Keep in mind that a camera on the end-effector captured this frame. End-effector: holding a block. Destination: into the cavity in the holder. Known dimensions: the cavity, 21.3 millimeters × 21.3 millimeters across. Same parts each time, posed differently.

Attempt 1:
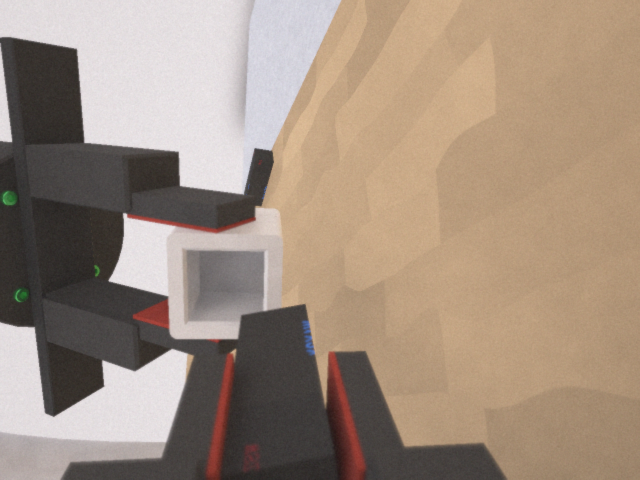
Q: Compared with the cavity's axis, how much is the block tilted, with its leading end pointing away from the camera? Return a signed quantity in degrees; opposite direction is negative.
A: 0

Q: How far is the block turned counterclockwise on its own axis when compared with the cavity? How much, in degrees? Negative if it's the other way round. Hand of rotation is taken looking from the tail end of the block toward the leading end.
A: 11
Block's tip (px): (278, 338)
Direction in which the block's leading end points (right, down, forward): [-0.11, -0.26, 0.96]

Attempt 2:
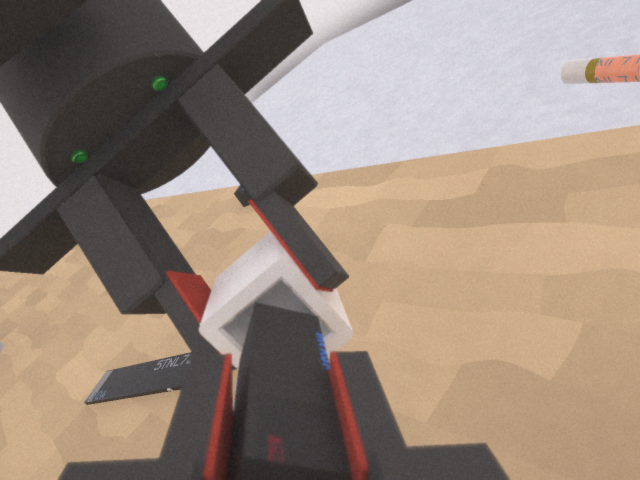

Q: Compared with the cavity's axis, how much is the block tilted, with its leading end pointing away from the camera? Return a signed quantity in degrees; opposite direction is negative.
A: 0

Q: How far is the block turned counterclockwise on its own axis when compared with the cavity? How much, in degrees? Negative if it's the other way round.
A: 34
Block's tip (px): (278, 337)
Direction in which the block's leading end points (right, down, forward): [-0.10, -0.26, 0.96]

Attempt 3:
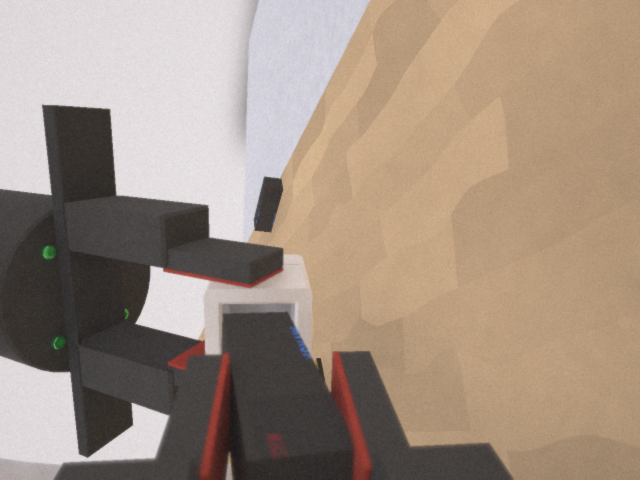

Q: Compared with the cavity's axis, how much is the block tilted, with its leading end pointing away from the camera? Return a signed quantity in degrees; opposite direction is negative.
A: 1

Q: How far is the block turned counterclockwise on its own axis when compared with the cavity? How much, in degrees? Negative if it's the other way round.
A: -3
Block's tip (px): (254, 342)
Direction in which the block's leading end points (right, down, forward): [-0.26, -0.22, 0.94]

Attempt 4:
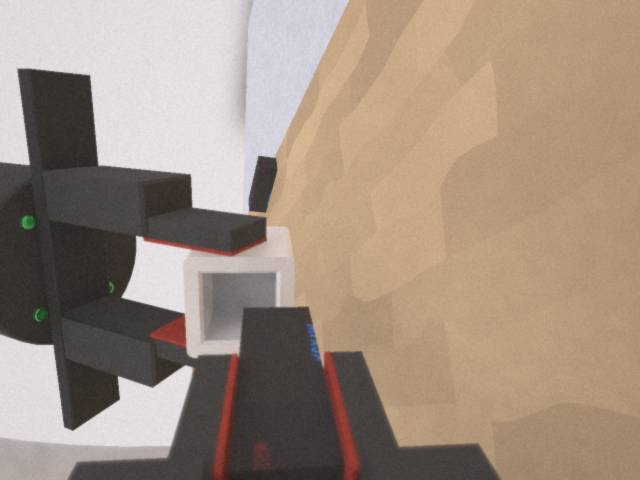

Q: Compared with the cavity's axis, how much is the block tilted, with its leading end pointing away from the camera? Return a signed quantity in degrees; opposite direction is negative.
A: -1

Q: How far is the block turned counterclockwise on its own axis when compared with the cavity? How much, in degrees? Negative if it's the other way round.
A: 0
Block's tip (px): (276, 336)
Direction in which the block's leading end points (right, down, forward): [-0.12, -0.28, 0.95]

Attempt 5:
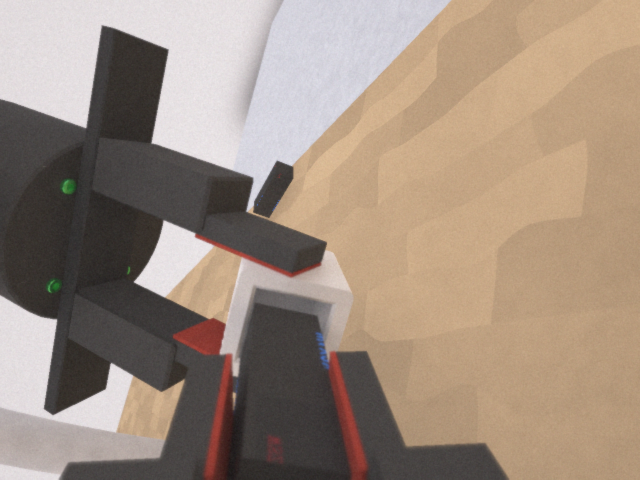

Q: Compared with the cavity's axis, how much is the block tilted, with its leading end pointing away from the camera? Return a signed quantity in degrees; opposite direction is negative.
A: 0

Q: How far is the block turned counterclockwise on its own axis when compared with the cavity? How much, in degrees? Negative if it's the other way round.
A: 0
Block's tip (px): (278, 337)
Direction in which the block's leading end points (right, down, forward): [-0.10, -0.26, 0.96]

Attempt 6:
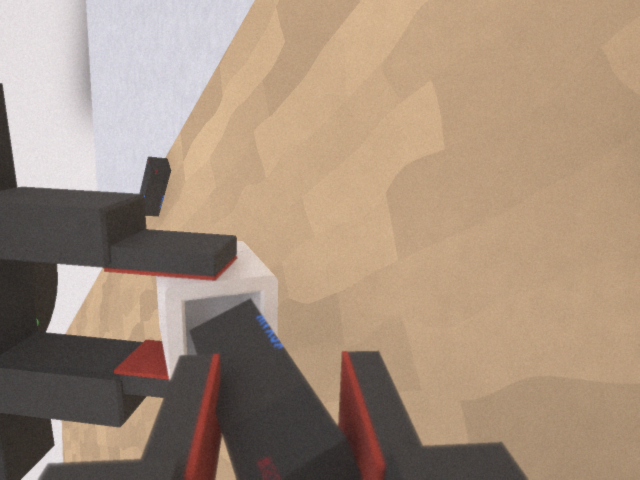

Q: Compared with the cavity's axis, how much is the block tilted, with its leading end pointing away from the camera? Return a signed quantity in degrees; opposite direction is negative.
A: 0

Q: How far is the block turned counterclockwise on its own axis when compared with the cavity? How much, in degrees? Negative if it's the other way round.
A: 23
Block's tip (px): (233, 339)
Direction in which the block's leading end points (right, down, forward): [-0.39, -0.26, 0.88]

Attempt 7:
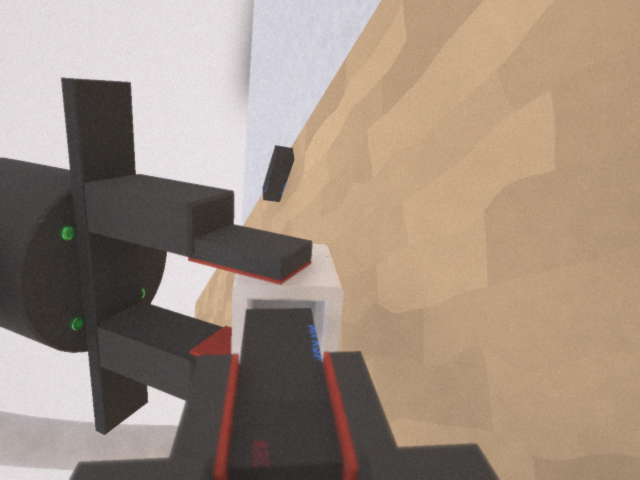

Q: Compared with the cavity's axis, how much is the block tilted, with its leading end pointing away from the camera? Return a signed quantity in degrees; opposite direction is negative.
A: 3

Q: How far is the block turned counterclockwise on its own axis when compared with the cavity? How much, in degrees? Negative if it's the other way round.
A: 2
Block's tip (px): (278, 337)
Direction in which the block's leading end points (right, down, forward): [-0.10, -0.26, 0.96]

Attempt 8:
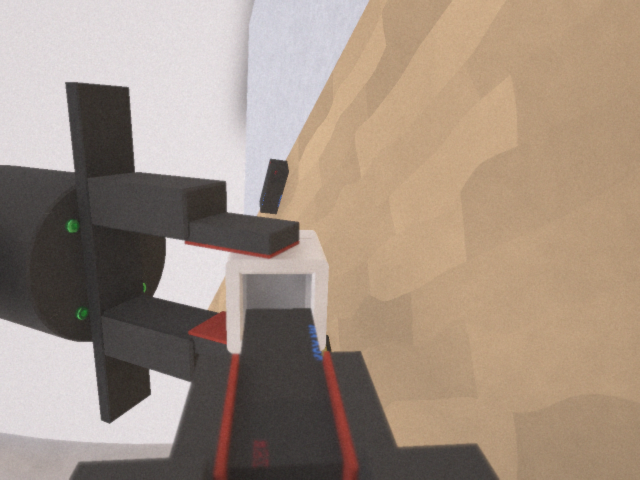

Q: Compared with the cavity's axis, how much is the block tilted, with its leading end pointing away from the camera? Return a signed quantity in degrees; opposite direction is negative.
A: 0

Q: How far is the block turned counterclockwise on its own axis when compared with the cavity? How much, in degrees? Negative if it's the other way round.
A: 0
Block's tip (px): (278, 337)
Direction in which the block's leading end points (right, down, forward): [-0.10, -0.26, 0.96]
